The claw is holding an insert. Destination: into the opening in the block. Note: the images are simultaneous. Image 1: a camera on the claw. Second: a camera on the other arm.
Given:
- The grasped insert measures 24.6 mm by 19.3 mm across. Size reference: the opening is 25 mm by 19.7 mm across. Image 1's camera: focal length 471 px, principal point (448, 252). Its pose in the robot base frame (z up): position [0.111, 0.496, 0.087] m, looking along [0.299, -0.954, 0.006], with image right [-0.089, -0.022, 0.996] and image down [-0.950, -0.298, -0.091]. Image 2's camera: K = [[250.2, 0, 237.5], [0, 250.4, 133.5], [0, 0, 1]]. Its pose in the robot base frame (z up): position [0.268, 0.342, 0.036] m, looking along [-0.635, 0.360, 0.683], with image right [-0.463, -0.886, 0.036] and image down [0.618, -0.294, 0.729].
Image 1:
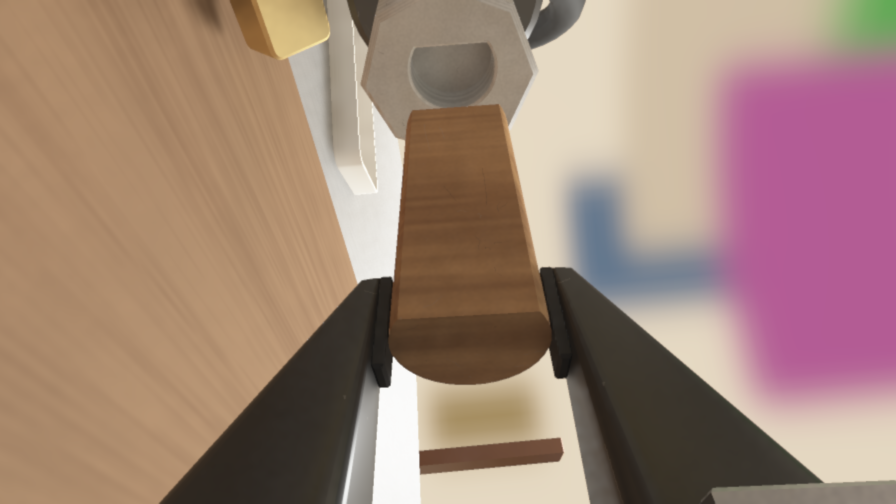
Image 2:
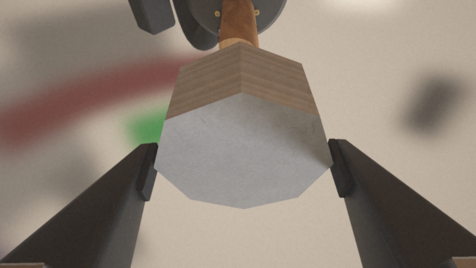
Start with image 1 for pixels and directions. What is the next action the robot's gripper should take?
It's lined up and straight, so slide it straight in.
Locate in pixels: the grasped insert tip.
(457, 133)
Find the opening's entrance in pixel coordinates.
(452, 70)
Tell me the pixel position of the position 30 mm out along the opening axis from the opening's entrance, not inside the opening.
(456, 122)
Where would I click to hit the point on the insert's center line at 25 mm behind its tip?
(461, 198)
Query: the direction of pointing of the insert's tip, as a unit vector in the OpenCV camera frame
[-0.02, -0.71, 0.71]
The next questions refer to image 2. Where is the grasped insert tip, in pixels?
(235, 63)
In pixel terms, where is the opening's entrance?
(234, 110)
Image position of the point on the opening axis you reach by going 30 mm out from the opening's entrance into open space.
(234, 68)
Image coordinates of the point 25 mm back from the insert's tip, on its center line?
(235, 39)
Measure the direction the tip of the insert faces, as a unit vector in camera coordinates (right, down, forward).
[0.00, 0.72, -0.69]
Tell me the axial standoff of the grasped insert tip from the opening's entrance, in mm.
34.9
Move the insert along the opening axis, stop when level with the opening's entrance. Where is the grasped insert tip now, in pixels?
(234, 111)
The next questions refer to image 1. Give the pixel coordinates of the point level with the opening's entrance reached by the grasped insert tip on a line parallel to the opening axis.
(452, 71)
